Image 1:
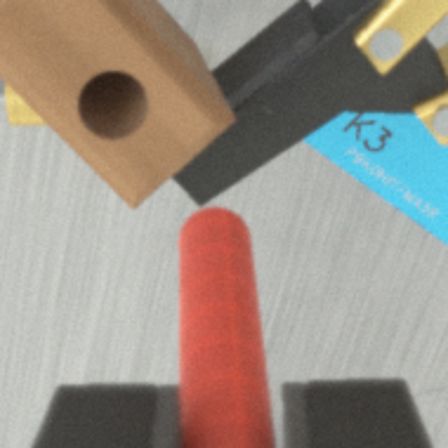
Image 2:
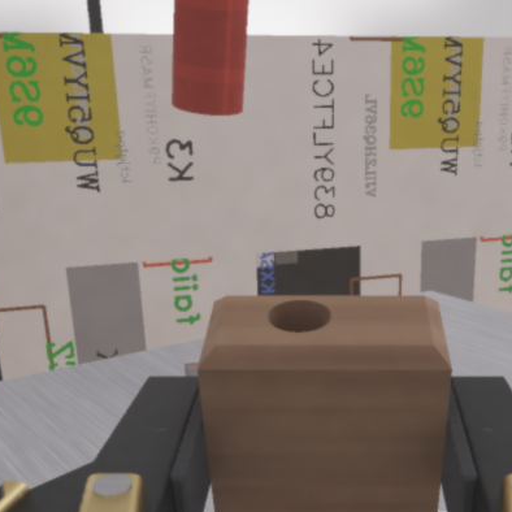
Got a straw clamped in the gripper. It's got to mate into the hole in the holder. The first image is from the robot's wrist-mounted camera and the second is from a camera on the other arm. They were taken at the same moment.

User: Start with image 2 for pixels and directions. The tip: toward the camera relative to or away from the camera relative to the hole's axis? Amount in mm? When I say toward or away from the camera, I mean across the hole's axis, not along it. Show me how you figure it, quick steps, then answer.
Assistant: Image 2: tip at (207,106), hole at (299,315)
Image 1: tip at (214,241), hole at (113,105)
Let g be the gap along the axis, d the offset away from image 2's camera, and s the offset to the right in image 2
s ≈ -10.4 mm
In image 2 it looks 25.5 mm out along the axis: 0.86 g + 0.5 d + 0.03 s = 25.5
In image 1 it looks 6.4 mm across the axis (right is positive): -0.86 d - 0.52 s = 6.4
Solving: g = 30.7 mm, d = -1.2 mm
Answer: toward, 1.2 mm
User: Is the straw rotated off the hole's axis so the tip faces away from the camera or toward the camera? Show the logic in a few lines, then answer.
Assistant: If it were straight, the straw would be seen about 74° from end-on
It's seen about 78° from end-on
Its back end leans 78 - 74 = 4° away from the camera, so its tip points toward the camera
Answer: toward
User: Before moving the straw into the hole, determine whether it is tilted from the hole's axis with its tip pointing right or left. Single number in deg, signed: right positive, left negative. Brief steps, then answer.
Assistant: Tip at (207,106)
10 mm back along its center line: (211,17)
If it were straight, that would be at (199,17)
The difference has a component of 11.3 px right
At about 8.8 px/mm, that's 11.3 / 8.8 = 1.3 mm
Its back end leans asin(1.3 / 10) = 7° that way, so its tip points left
Answer: -7
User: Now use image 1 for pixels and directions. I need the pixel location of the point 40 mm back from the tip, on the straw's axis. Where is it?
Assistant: (225,403)
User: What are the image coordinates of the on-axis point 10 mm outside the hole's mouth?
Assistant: (121,132)
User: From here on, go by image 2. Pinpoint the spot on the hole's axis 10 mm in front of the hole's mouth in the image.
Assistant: (297,253)
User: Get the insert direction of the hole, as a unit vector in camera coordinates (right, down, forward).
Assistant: [0.00, 0.81, 0.58]
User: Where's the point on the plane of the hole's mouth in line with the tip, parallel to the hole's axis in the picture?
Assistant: (227,323)
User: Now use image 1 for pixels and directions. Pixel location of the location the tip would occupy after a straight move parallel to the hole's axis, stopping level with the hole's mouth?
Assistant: (177,148)
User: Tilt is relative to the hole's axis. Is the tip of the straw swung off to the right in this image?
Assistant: Yes.
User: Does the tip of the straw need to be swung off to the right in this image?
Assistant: No.
